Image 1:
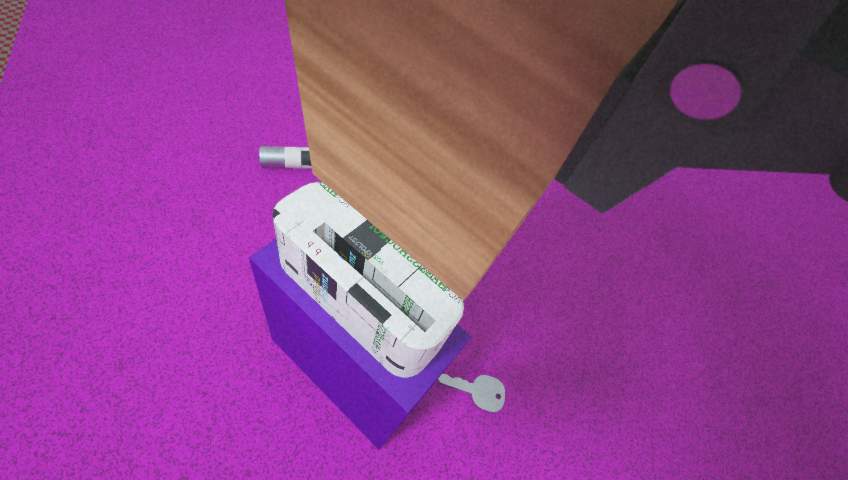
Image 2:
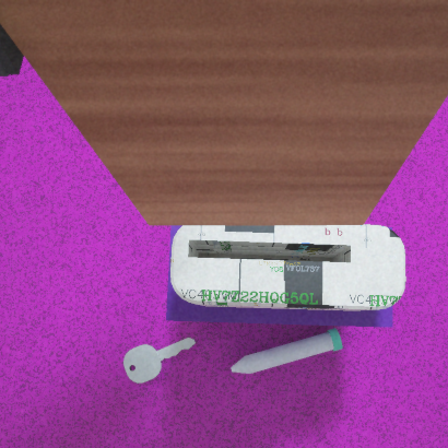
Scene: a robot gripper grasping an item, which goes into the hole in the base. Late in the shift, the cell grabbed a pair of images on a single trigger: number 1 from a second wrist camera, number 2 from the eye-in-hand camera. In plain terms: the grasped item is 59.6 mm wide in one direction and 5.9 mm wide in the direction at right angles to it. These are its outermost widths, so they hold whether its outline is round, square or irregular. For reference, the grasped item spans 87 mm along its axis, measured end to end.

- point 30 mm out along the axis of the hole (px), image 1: x=380, y=229
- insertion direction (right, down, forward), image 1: [-0.20, 0.56, 0.81]
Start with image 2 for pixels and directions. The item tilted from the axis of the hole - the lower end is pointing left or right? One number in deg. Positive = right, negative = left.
2
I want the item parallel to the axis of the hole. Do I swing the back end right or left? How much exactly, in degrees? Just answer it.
right, 2°
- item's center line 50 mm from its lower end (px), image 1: x=410, y=102
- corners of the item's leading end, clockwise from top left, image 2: x=150, y=206, x=361, y=205, x=363, y=225, x=149, y=225
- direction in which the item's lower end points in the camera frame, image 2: [0.01, 0.25, 0.97]
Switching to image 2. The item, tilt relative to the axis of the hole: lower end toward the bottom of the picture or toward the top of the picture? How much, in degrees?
down, 8°
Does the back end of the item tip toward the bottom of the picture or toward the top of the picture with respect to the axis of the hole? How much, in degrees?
up, 8°
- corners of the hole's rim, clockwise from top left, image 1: x=312, y=230, x=324, y=222, x=436, y=320, x=424, y=332
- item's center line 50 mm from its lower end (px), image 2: x=251, y=113
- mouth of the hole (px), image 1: x=371, y=274
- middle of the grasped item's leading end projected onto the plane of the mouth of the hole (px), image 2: x=253, y=240
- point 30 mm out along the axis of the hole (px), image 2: x=275, y=237
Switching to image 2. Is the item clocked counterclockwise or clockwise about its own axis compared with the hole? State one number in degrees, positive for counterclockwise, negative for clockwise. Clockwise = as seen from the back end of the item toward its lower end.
1
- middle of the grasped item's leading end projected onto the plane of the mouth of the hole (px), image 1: x=376, y=291
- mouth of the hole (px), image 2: x=269, y=251
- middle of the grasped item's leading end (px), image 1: x=391, y=228
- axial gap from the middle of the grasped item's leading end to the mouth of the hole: 41.0 mm
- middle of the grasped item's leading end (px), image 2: x=255, y=215
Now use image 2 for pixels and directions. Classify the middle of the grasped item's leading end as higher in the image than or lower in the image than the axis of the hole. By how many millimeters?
higher, 4.1 mm
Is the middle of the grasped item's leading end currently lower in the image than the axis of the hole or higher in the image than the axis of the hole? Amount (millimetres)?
higher, 4.1 mm
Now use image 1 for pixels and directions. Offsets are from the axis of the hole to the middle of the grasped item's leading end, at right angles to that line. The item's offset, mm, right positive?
3.1 mm
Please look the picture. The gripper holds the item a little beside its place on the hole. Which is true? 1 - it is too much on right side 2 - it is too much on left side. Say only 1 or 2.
1
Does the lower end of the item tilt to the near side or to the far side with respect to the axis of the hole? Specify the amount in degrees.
far side, 8°
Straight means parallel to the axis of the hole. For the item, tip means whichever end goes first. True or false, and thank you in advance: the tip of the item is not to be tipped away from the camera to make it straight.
True
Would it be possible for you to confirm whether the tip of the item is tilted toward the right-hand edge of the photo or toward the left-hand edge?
It is tilted toward the right-hand edge.
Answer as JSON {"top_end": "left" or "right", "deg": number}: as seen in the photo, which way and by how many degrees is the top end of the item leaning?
{"top_end": "left", "deg": 2}
